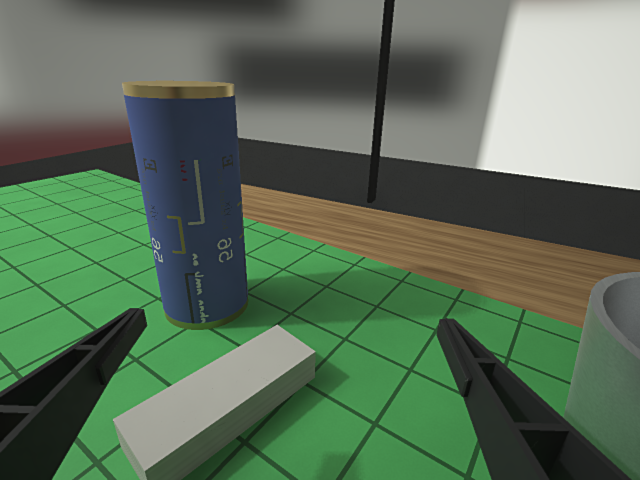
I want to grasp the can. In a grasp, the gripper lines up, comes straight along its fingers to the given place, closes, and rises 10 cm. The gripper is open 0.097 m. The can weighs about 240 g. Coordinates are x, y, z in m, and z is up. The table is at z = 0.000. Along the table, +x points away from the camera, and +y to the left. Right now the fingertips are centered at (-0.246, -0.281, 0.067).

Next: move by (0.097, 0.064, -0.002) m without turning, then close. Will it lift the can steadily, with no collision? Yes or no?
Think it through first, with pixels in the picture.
Open fingertips: (106, 212) and (276, 218)
Their height above the table: 0.065 m
Way in: clear.
The fingers overlap it by 0.021 m from their tips.
Width at the pads: 0.050 m
Once gripped, the pads press on it about 15° from head-on.
Weight: about 240 g
Center of mass: (195, 208)
The pads can hold that.
Answer: Yes

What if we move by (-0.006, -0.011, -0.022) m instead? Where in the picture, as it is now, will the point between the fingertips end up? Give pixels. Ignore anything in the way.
(321, 386)

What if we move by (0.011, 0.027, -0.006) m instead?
(219, 313)
